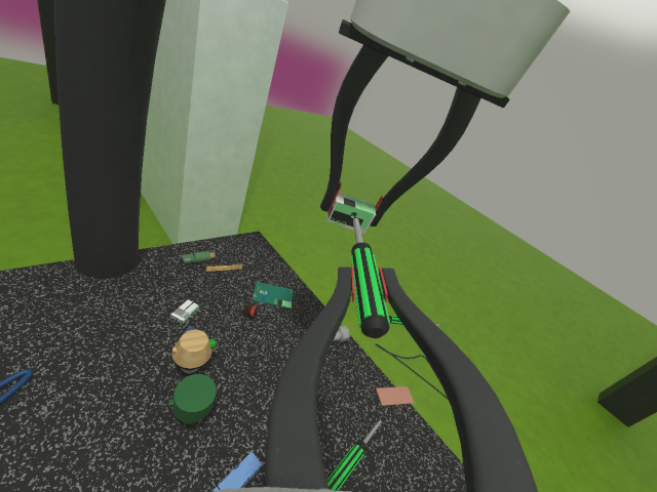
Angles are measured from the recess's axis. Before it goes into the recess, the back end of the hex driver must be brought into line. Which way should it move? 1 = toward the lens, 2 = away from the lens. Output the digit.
2
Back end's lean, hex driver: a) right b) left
a
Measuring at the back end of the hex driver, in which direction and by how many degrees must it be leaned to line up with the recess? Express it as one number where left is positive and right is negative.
+3°
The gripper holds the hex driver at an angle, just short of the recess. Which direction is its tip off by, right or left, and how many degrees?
Left, 3 degrees
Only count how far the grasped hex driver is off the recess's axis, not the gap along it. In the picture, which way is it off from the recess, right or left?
right
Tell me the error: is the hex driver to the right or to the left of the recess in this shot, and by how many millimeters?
To the right, 1.5 millimeters
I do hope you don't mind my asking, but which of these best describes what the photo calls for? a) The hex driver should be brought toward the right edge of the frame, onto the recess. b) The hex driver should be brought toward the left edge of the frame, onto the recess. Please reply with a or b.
b
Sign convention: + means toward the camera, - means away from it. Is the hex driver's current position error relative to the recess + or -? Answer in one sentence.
The error is +.
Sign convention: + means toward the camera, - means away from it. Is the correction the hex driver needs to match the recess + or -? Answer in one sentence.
The correction is -.
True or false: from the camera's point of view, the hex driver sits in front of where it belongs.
True
